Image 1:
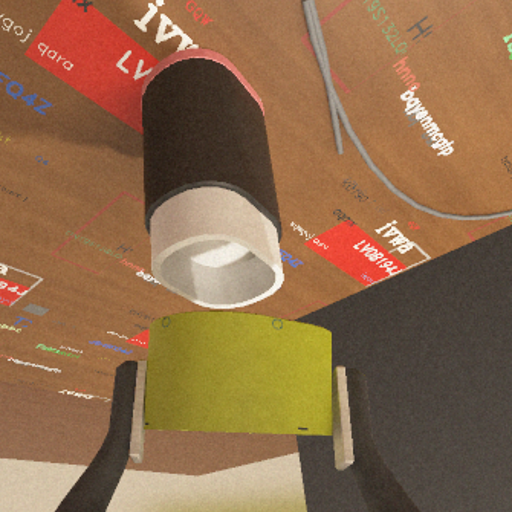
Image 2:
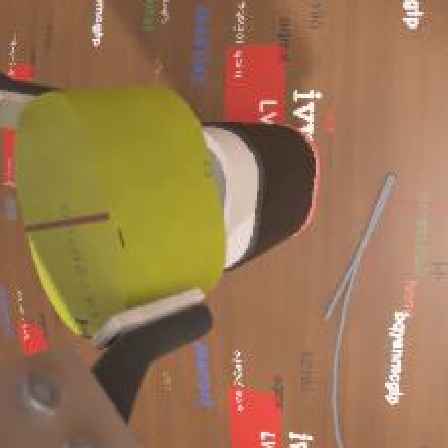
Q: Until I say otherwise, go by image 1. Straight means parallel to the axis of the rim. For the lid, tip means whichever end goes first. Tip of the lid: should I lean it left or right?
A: Left.
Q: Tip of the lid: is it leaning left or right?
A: Right.
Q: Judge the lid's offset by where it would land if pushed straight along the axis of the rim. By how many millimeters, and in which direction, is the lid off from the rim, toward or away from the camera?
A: 13 mm toward the camera
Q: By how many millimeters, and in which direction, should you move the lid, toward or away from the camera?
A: 13 mm away from the camera
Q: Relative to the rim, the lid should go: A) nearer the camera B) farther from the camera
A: B
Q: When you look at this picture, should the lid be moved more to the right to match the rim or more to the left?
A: left
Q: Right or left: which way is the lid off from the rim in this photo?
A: It's off to the right.
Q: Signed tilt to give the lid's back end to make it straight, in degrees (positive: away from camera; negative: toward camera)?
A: -13°
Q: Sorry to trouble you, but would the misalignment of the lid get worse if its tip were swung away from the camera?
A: No
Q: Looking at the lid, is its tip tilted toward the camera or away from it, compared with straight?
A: toward
